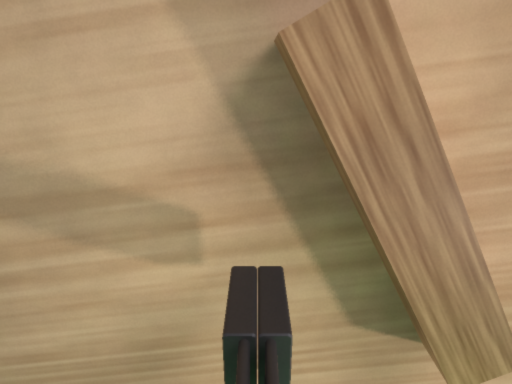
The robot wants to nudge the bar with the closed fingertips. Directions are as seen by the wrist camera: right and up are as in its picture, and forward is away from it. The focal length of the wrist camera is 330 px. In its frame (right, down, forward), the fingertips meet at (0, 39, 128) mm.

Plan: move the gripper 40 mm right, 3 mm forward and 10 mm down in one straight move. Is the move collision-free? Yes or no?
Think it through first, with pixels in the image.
Path of the gripper's tip: (257, 293) to (358, 315)
Height above the table: 23 mm to 23 mm
Nothing is in the way.
Answer: Yes
